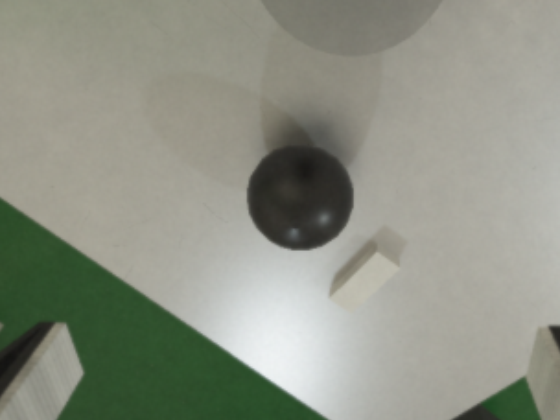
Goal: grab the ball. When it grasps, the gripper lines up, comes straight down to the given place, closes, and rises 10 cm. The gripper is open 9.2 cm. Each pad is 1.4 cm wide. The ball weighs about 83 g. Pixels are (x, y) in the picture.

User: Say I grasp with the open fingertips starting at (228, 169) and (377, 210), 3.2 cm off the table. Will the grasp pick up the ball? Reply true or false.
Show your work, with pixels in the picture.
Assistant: Way in: clear.
The fingers overlap it by 3.2 cm from their tips.
Width at the pads: 6.3 cm
Once gripped, the pads press on it head-on.
Weight: about 83 g
Center of mass: (300, 197), 0.5 cm horizontally from the middle of where it's gripped
The pads can hold that.
Answer: true
